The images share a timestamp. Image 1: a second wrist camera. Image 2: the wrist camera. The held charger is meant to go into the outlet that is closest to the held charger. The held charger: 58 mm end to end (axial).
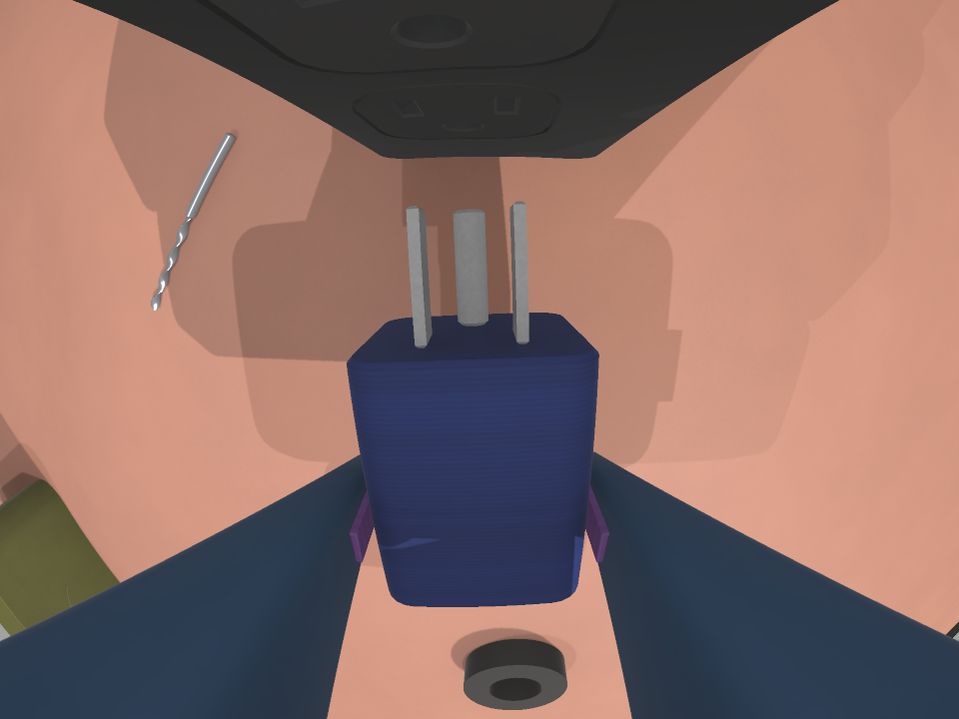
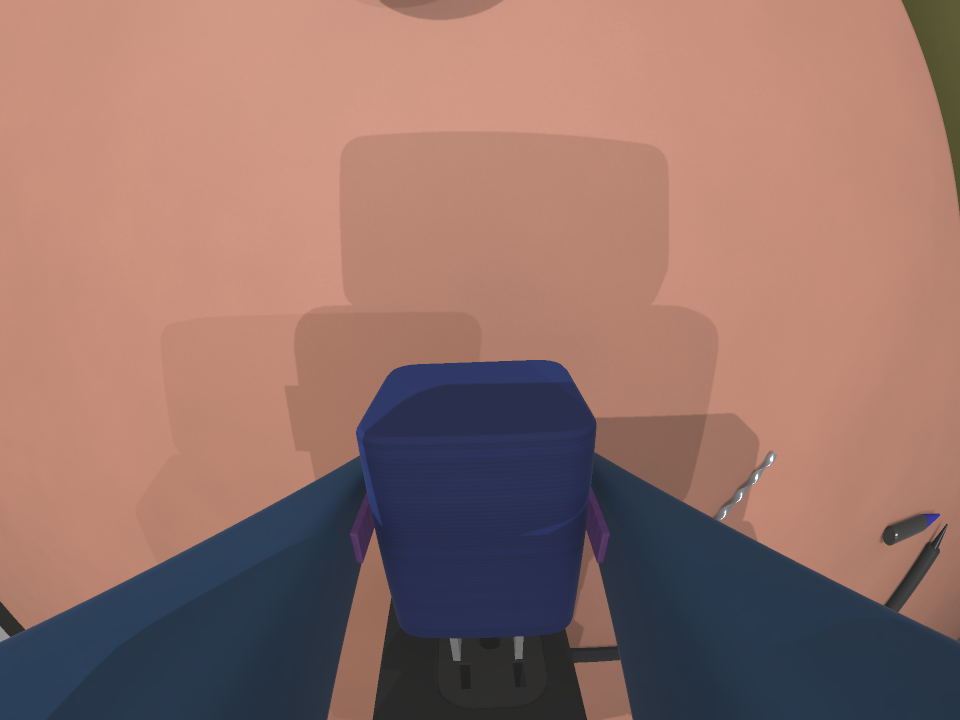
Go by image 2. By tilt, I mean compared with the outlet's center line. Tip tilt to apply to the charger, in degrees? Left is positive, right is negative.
+2.2°
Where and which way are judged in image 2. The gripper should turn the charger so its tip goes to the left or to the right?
So the tip goes to the left.
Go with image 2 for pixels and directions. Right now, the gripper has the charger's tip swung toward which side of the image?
Right
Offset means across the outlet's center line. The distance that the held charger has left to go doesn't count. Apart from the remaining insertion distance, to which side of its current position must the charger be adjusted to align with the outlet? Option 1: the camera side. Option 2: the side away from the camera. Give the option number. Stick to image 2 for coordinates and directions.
2
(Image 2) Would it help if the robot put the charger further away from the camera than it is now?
Yes
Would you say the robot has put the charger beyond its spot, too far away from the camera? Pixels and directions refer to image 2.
No
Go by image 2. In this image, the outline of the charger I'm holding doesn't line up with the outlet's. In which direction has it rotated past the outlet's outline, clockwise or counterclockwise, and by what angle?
Clockwise, 2.2°.
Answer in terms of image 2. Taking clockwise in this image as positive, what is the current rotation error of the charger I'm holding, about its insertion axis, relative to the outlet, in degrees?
+2.2°
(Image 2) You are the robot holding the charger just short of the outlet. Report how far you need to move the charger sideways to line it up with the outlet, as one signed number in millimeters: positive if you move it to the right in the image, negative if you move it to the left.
+1 mm
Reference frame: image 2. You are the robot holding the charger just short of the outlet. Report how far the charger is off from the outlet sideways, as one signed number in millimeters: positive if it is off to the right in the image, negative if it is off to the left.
-1 mm
